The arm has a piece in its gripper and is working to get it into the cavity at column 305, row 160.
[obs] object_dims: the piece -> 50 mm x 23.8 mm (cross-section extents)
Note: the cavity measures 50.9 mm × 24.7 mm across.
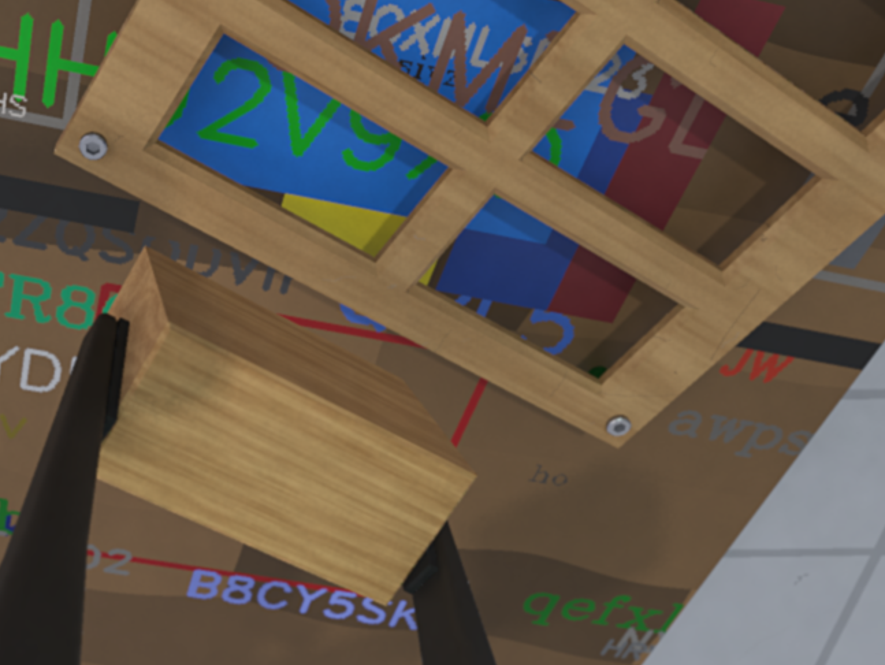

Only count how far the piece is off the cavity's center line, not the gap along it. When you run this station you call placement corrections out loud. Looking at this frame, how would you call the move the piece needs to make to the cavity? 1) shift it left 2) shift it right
2

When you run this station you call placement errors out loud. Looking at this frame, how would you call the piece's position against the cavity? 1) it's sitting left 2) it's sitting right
1

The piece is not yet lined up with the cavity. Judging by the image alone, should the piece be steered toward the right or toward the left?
Toward the right

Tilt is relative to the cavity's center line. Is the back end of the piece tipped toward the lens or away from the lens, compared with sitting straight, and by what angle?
Toward the lens, 16°

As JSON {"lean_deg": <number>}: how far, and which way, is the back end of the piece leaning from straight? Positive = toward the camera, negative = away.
{"lean_deg": 16}

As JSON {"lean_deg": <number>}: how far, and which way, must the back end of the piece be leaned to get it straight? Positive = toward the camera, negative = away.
{"lean_deg": -16}

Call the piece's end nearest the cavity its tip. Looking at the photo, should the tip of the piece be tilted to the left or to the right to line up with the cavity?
To the right.

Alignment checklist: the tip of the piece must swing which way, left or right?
right

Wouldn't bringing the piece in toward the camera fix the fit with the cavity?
Yes
